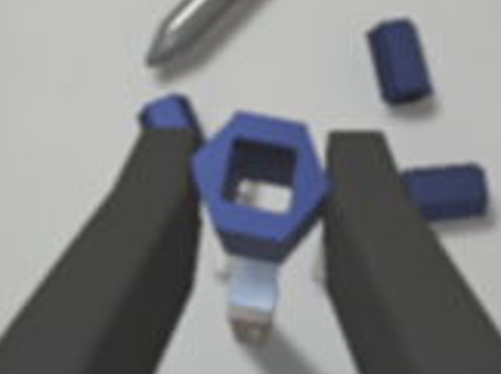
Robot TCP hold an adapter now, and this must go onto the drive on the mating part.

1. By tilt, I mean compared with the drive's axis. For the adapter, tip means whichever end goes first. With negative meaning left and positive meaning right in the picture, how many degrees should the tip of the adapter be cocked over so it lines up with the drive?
-2.0°
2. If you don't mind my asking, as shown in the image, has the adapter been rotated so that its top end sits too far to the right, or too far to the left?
Its top end sits 2.0° too far to the left.
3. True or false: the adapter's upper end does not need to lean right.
false
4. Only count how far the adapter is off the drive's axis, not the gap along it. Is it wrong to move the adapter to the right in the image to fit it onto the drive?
Yes
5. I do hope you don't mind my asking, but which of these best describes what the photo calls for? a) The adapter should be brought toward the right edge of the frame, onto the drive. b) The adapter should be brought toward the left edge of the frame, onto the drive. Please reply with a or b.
b
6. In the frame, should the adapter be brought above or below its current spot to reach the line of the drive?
Below
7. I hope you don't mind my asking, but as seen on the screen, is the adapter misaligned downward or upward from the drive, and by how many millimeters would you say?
Upward, 10.7 mm
